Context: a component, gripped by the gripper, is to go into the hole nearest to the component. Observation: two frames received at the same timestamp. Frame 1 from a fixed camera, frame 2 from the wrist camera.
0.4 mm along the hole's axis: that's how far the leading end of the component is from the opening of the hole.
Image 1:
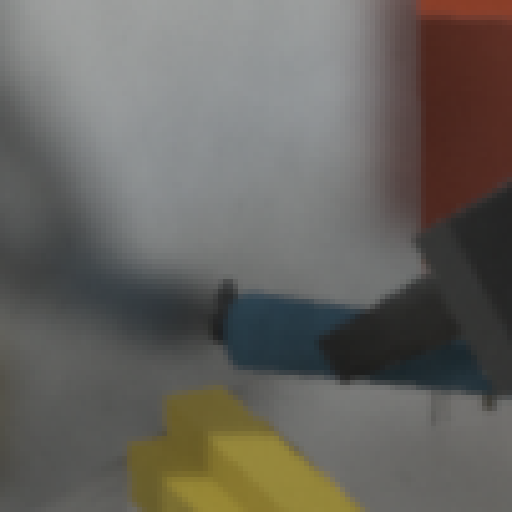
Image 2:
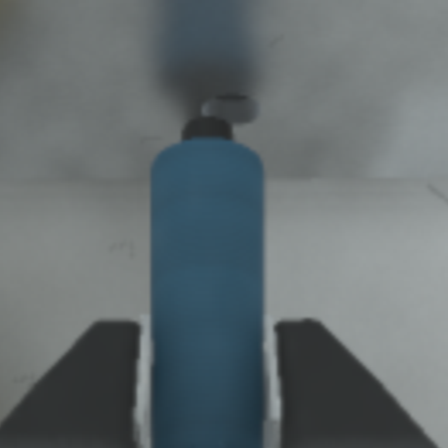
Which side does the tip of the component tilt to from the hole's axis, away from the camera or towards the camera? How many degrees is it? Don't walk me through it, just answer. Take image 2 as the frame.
Away, 5°

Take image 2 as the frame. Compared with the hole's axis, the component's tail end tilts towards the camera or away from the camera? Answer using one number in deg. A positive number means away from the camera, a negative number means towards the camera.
-5

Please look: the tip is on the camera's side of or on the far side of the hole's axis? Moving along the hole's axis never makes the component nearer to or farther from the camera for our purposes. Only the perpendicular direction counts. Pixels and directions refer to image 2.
Far side

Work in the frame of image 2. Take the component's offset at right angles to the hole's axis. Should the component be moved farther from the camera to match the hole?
No
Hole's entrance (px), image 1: x=226, y=298
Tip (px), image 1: x=219, y=327
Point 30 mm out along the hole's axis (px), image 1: x=402, y=337
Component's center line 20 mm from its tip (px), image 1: x=334, y=341
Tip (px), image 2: x=207, y=130
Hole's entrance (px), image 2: x=232, y=110
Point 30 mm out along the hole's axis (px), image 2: x=236, y=394
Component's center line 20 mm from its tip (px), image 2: x=207, y=303
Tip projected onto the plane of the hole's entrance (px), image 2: x=207, y=127
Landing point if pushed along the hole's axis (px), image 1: x=217, y=326

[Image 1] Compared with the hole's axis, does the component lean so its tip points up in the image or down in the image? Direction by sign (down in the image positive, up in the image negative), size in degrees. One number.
4
